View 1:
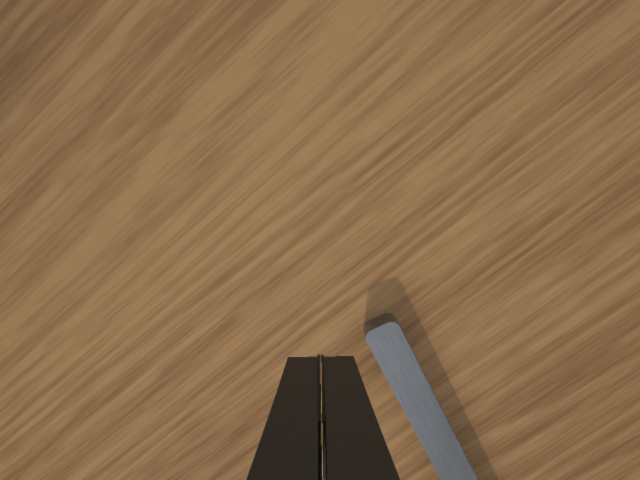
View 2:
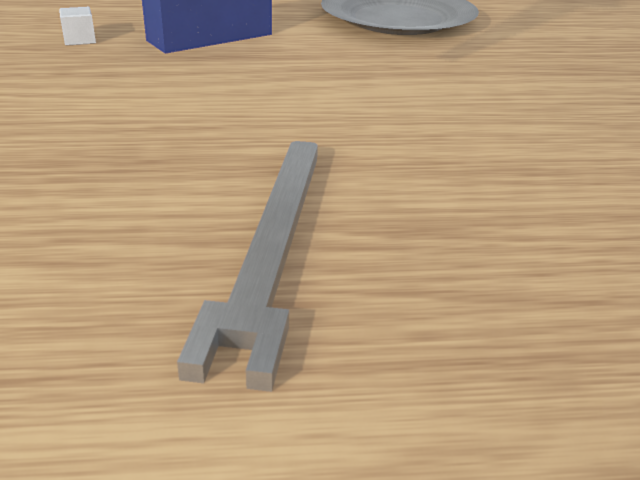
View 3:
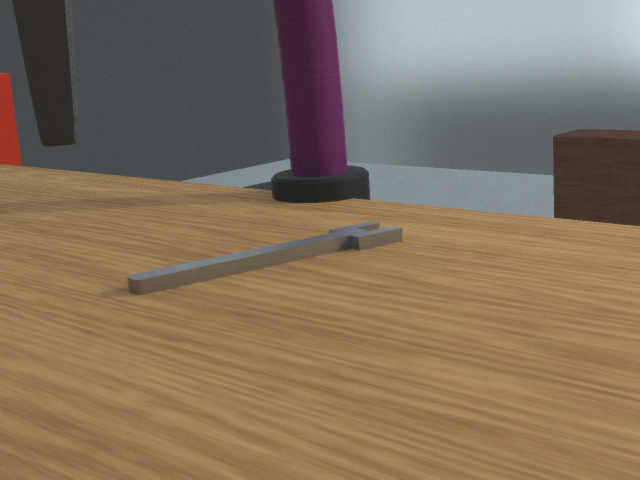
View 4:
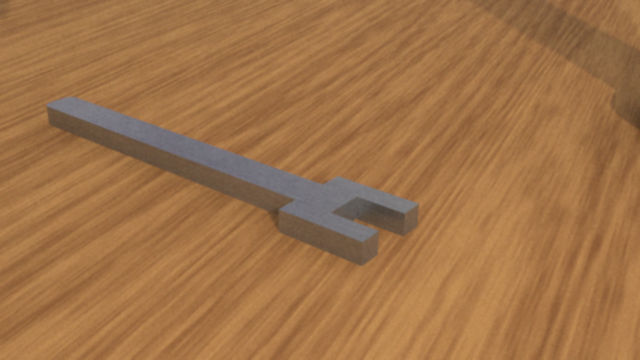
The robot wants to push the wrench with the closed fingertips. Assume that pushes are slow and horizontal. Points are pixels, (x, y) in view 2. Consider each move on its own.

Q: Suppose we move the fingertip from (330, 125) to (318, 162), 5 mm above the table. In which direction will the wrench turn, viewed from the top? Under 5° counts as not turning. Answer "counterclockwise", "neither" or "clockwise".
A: neither

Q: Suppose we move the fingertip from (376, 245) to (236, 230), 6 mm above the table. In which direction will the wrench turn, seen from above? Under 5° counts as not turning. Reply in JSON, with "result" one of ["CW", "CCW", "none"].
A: {"result": "CCW"}

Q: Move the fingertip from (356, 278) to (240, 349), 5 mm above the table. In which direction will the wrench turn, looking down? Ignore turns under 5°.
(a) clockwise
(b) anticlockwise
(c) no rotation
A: a

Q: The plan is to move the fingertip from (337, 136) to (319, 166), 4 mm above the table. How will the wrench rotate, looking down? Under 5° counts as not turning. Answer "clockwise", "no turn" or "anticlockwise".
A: no turn

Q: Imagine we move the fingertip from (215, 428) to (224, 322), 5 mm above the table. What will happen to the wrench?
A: It slides along with almost no turn.

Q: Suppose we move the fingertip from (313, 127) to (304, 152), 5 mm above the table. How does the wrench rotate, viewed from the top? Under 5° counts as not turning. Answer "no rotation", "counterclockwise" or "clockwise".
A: no rotation
